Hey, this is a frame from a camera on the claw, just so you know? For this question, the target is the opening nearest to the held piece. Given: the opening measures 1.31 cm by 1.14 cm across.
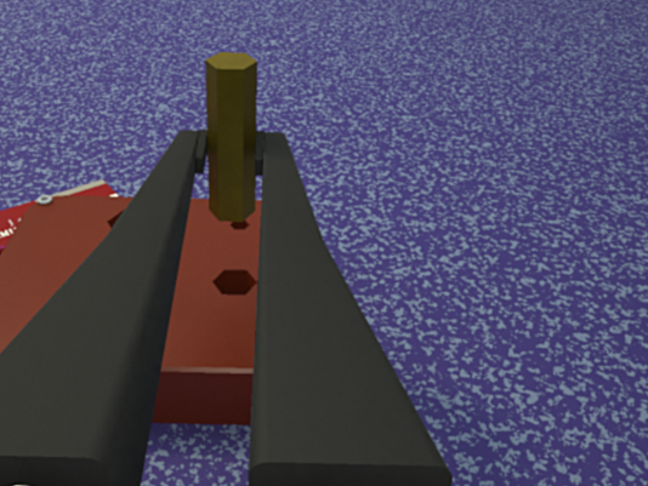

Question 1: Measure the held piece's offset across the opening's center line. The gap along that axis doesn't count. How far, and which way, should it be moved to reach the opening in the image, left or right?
0.6 mm right
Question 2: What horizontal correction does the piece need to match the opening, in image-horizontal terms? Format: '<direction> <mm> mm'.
right 0.6 mm
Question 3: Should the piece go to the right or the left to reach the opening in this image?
The right
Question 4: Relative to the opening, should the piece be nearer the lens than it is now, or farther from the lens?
Nearer
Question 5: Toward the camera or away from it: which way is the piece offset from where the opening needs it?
Away
